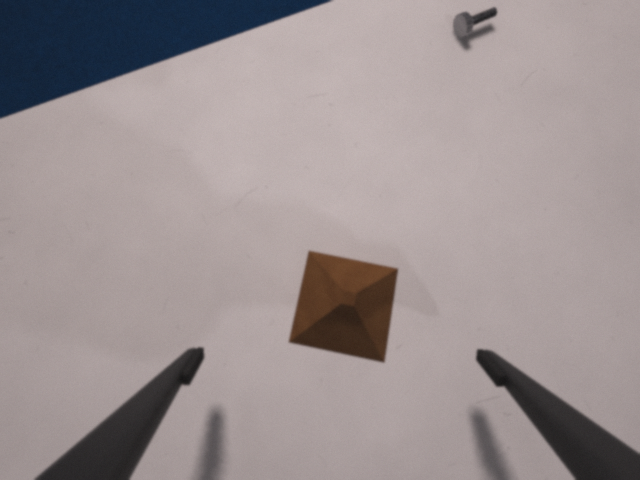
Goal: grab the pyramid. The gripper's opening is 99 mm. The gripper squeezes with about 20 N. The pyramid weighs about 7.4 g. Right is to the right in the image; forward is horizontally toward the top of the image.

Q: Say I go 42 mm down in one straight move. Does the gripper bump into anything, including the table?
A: Yes.
